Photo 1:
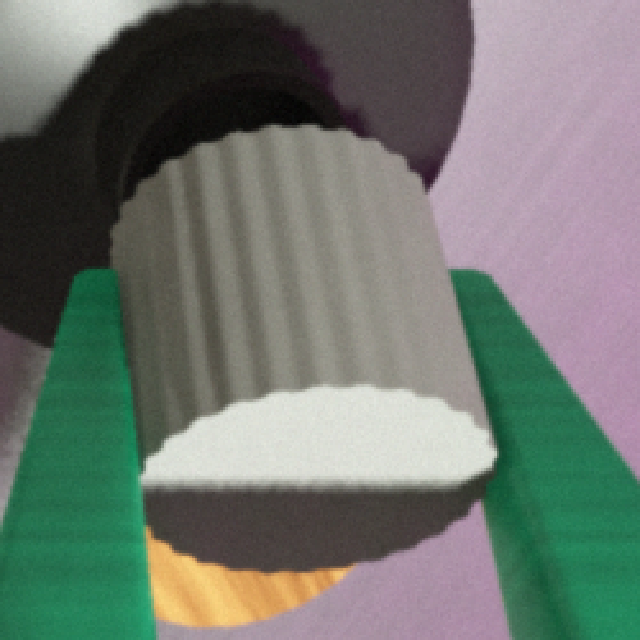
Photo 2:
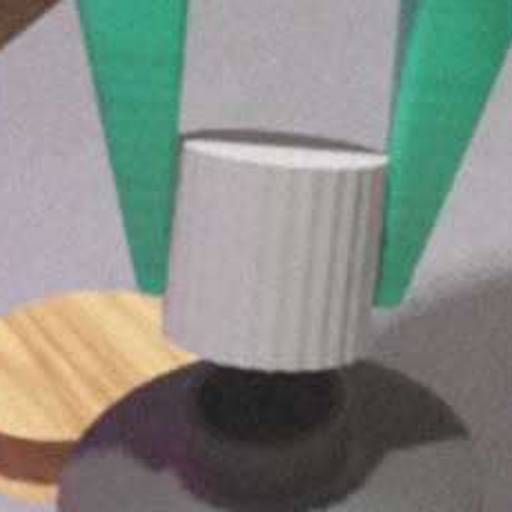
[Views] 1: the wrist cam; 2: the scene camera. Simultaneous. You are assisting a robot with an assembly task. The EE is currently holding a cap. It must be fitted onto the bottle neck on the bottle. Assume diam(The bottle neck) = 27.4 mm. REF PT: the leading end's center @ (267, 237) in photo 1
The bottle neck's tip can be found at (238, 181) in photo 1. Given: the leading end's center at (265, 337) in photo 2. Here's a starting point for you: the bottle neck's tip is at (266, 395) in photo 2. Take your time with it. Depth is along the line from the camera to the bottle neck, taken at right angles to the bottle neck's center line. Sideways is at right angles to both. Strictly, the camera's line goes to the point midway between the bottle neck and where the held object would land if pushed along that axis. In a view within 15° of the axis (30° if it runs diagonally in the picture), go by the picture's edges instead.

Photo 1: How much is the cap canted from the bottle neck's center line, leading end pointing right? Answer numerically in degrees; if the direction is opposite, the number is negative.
19

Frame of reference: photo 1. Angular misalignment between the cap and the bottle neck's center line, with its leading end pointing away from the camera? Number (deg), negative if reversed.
-10

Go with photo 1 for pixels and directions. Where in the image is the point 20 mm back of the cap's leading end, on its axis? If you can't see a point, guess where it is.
(295, 393)

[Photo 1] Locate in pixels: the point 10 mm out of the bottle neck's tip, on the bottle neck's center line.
(270, 225)

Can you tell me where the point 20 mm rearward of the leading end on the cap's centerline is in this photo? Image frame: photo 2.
(277, 215)

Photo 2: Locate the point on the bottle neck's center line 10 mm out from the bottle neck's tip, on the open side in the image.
(262, 345)

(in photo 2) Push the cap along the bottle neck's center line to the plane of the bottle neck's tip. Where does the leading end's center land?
(268, 391)

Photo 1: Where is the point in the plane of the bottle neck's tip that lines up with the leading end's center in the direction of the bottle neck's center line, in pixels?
(233, 189)
